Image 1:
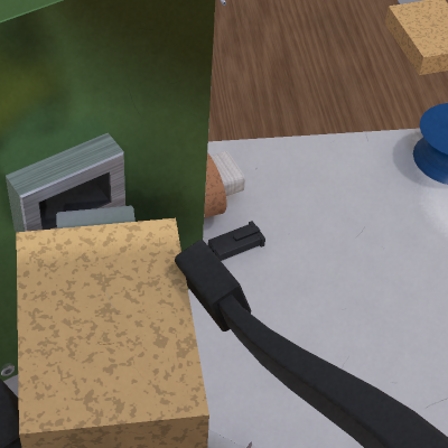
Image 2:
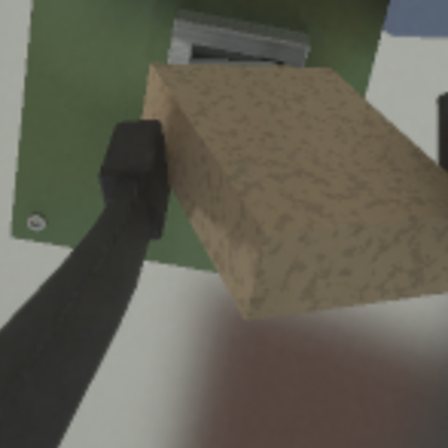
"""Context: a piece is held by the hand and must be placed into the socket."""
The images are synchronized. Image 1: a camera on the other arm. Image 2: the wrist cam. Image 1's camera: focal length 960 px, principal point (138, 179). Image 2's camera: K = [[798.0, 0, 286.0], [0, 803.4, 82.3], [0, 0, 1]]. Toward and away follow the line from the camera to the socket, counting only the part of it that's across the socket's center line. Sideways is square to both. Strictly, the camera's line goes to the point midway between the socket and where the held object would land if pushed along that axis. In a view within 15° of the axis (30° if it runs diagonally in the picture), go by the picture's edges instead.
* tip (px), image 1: (95, 222)
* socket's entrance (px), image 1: (76, 202)
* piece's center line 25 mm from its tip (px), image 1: (104, 313)
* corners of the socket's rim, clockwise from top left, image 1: (39, 202), (108, 172), (110, 202), (43, 231)
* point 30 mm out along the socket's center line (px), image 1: (145, 295)
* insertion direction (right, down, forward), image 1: [-0.51, -0.62, 0.60]
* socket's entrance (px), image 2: (233, 77)
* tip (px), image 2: (225, 83)
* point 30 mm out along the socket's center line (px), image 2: (223, 147)
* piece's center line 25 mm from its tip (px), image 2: (282, 151)
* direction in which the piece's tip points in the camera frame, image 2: [-0.41, -0.42, 0.81]
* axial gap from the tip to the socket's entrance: 7 mm
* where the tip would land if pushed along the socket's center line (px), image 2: (228, 70)
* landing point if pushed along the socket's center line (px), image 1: (81, 203)
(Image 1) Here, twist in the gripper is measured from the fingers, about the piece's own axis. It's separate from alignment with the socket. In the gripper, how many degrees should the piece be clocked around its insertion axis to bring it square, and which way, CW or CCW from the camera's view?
18.2° CCW
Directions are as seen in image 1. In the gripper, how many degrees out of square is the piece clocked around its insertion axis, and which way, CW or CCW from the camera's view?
18.2° CW
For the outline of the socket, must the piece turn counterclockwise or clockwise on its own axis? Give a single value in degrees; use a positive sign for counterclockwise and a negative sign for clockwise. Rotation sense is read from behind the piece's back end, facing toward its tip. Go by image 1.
-0.1
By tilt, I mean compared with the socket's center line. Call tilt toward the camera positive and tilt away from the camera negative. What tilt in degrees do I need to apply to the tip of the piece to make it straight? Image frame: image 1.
+10.3°
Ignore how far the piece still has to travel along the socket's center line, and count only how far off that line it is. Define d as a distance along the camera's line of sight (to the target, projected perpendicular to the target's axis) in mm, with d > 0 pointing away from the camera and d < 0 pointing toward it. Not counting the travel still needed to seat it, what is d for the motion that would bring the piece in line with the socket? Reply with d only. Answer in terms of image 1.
-2
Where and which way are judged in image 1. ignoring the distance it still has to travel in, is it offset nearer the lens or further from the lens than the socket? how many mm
further from the lens, 2 mm
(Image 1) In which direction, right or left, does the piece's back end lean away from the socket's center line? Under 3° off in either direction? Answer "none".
left
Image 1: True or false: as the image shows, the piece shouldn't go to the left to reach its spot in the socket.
False
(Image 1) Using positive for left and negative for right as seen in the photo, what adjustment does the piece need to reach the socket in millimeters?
+1 mm
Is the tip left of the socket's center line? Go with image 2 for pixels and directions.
yes
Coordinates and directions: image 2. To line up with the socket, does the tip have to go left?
no
